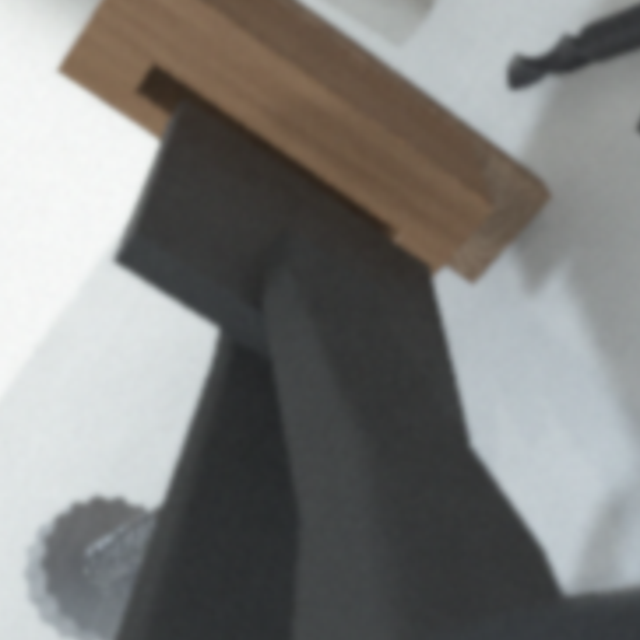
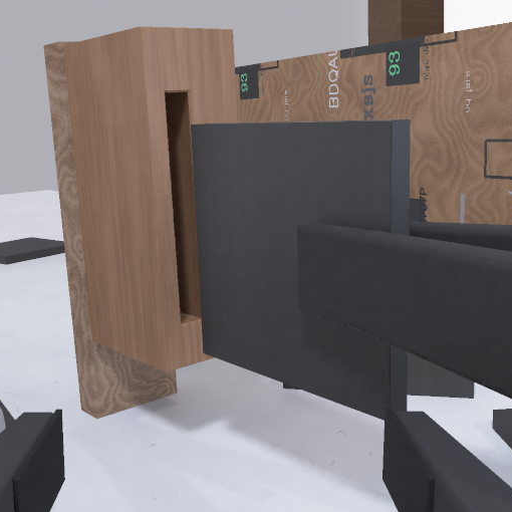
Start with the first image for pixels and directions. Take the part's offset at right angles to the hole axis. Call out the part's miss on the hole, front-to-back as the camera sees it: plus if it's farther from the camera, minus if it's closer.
+3.1 mm
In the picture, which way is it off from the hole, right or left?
right
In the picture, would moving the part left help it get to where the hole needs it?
Yes
